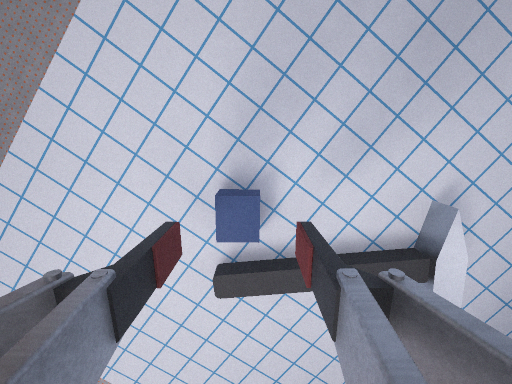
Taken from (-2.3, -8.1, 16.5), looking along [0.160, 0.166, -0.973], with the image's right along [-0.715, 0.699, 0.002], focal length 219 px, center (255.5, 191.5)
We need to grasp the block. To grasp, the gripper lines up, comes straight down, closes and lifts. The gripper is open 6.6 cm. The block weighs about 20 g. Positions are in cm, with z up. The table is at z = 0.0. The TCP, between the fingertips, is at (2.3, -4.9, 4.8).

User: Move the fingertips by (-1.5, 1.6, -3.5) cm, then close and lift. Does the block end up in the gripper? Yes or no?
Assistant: No

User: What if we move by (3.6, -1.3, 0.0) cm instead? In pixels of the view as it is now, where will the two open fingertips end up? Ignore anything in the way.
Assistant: (124, 263) and (235, 263)

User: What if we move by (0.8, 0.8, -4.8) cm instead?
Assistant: (202, 224) and (284, 224)

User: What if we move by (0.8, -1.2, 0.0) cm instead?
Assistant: (156, 233) and (271, 233)
